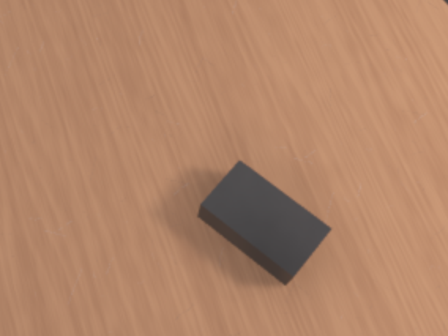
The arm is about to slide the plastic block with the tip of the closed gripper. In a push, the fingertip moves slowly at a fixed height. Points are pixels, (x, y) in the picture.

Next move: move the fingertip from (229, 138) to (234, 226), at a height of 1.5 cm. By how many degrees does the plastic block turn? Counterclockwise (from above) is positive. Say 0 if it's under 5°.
28
